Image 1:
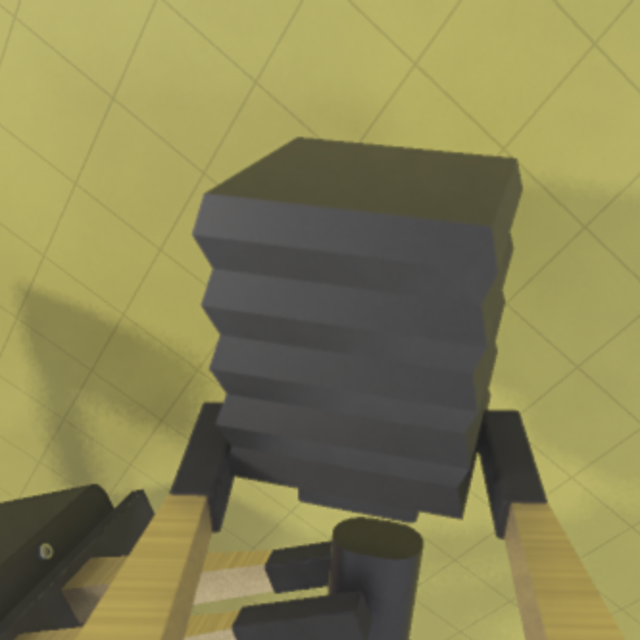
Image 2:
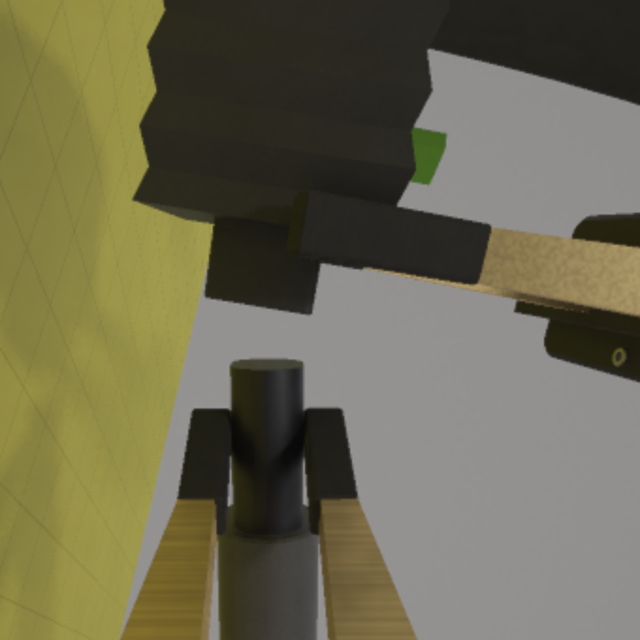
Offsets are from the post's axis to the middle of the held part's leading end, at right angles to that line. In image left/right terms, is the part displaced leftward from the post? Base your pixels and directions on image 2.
Yes
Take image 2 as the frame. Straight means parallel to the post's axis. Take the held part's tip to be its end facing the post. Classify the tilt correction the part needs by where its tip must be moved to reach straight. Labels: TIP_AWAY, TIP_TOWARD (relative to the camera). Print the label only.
TIP_TOWARD
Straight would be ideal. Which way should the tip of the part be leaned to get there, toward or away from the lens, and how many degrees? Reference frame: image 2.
Toward the lens, 2°
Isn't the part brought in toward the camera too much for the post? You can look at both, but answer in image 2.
Yes
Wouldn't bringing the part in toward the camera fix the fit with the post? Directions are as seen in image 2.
No
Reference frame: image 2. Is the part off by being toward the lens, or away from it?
Toward the lens, 4.0 mm.
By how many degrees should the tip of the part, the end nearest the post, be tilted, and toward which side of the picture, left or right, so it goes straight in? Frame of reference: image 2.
9° to the right
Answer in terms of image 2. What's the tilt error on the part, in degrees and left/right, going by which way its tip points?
9° left
